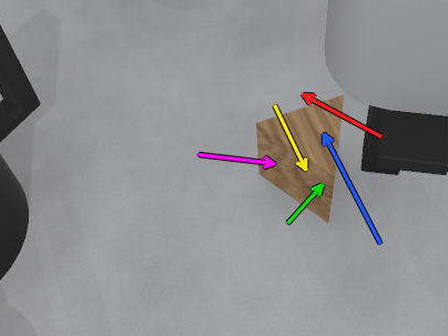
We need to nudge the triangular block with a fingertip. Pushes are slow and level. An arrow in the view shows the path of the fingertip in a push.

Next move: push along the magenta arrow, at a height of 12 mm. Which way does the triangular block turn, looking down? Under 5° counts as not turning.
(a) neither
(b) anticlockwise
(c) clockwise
a
